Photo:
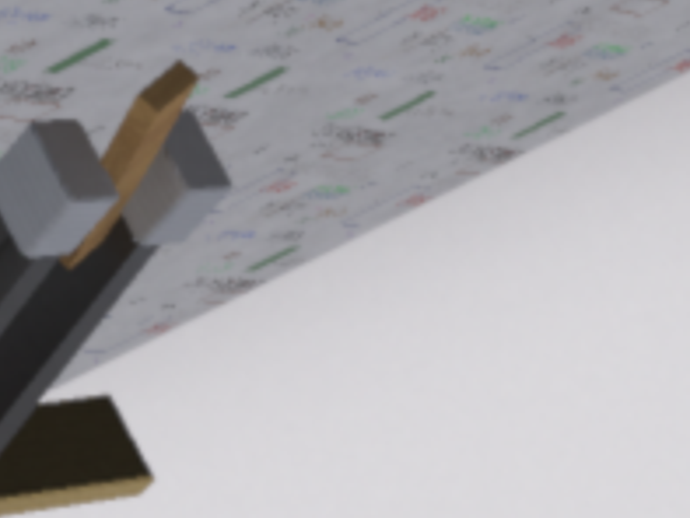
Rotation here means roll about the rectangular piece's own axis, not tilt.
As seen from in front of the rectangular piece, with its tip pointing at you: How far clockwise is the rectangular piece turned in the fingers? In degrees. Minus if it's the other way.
-24

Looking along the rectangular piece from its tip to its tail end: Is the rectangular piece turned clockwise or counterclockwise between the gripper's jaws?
counterclockwise

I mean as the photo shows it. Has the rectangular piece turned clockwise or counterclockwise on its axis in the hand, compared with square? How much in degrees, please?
24° counterclockwise
